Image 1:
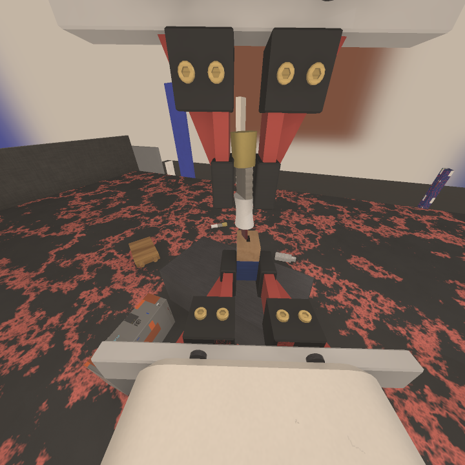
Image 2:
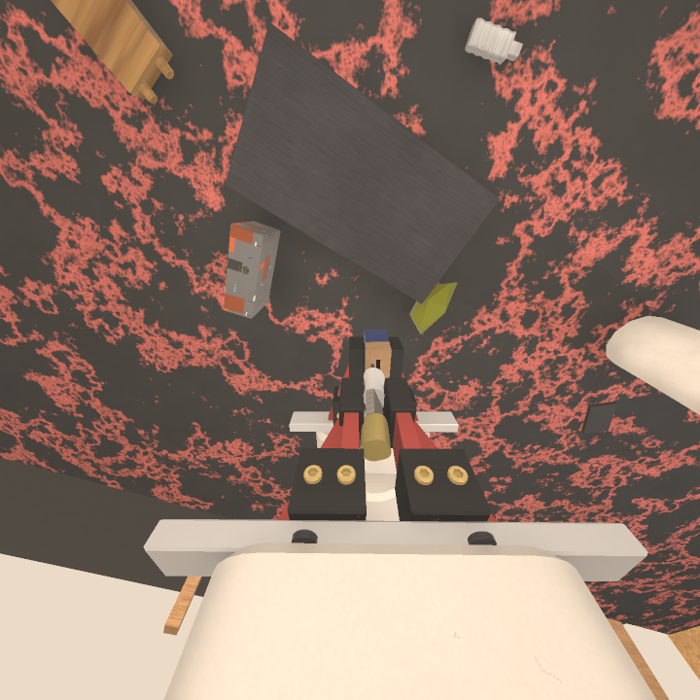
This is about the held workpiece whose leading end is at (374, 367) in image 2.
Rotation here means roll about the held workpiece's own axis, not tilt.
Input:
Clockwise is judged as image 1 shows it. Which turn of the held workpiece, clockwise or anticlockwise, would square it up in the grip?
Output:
clockwise
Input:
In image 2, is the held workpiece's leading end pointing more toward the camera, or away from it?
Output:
away
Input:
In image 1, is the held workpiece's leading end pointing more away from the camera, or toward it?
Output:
away
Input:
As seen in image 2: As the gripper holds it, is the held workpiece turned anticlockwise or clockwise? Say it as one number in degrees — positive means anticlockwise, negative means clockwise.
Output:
+22.8
